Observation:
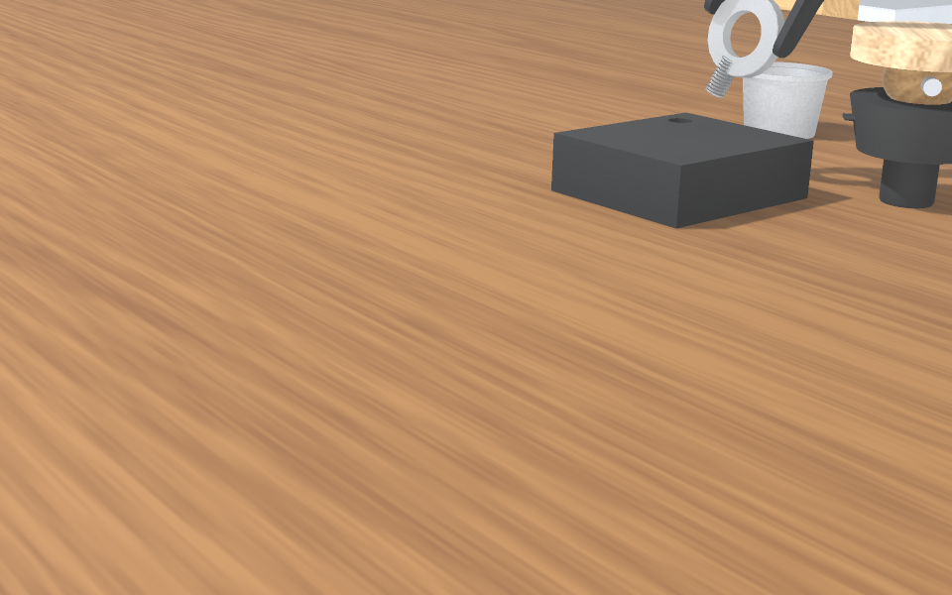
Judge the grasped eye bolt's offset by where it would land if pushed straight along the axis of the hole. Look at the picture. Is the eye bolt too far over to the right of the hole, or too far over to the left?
right
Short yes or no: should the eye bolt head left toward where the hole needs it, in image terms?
Yes
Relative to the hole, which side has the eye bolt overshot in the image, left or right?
Right
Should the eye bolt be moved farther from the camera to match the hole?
No
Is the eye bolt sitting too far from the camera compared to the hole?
Yes
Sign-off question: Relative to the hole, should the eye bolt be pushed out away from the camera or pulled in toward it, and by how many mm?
In toward the camera, 3.2 mm
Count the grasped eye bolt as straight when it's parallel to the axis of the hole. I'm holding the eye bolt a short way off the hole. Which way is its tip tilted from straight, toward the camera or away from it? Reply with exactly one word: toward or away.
away
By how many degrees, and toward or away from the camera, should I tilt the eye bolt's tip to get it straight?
5 degrees, toward the camera.
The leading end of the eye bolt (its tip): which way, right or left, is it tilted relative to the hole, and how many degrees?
Left, 23°
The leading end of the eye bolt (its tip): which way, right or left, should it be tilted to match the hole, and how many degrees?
Right, 23°
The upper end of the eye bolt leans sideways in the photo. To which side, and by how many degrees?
Right, 23°
